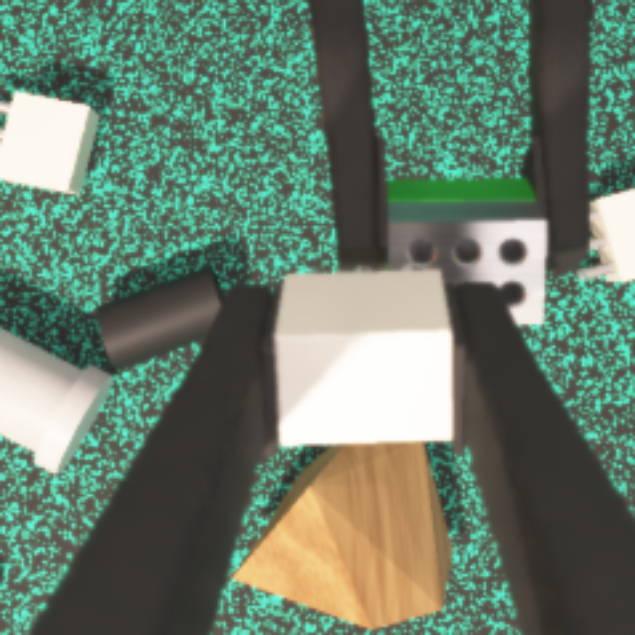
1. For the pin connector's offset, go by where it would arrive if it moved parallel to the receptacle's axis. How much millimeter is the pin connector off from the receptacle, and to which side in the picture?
18.3 mm to the left
